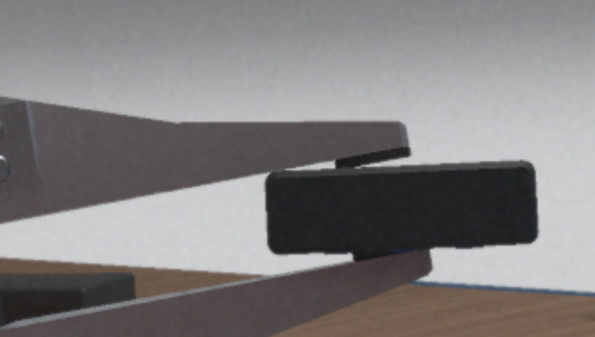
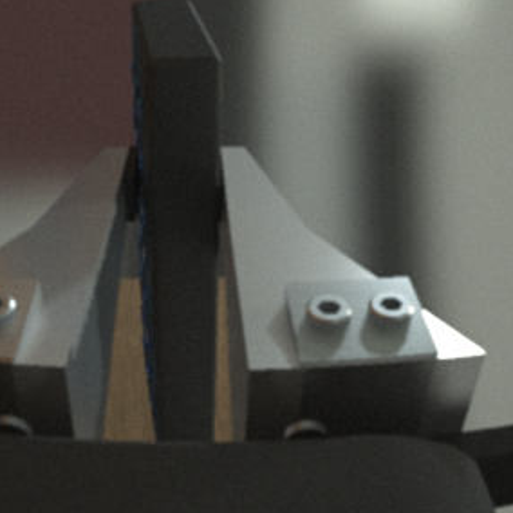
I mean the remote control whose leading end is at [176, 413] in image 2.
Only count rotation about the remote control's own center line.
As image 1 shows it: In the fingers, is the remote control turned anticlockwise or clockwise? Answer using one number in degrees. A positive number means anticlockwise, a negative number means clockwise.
-8.0
